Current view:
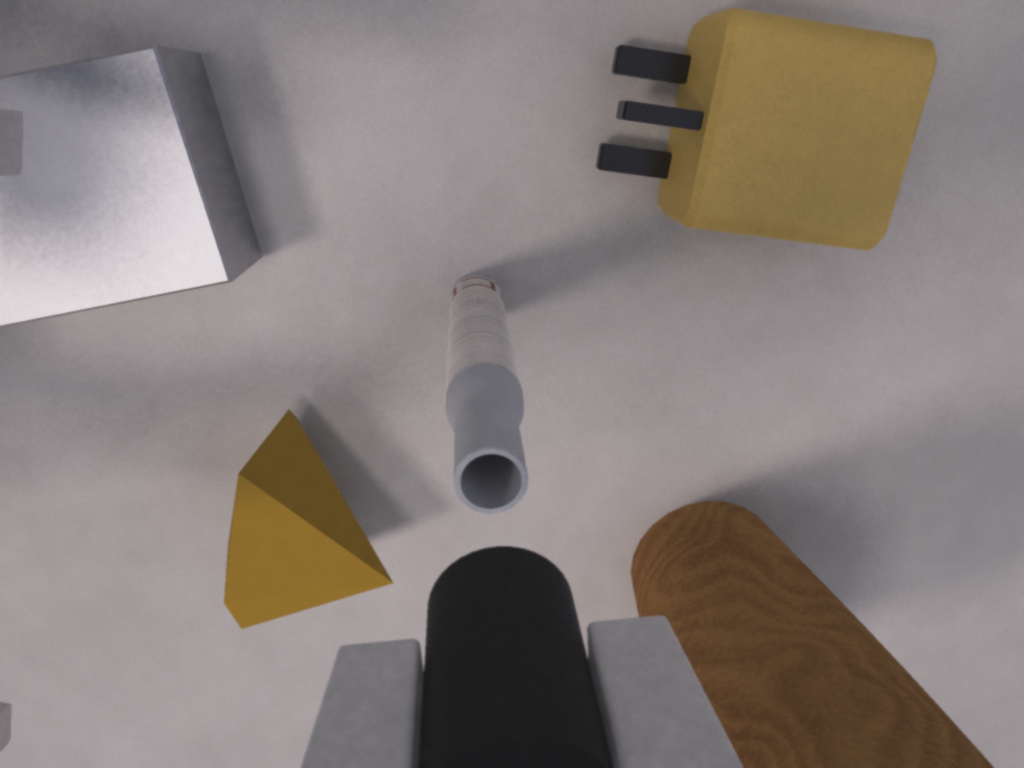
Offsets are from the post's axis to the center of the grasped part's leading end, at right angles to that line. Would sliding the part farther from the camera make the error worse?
Yes
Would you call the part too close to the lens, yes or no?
No
